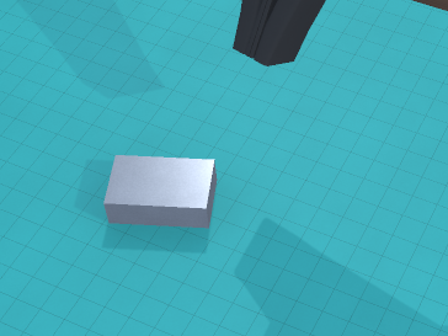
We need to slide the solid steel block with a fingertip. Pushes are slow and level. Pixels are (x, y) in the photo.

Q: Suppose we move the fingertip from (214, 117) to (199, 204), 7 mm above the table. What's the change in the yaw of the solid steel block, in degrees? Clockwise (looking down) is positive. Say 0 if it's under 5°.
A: 54
